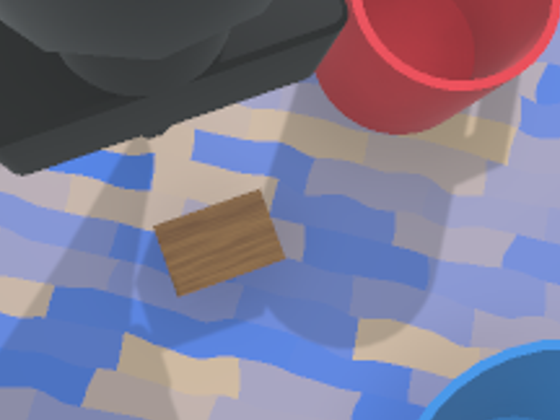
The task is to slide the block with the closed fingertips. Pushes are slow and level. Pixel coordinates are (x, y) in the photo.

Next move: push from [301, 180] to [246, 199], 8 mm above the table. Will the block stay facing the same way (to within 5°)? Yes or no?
No
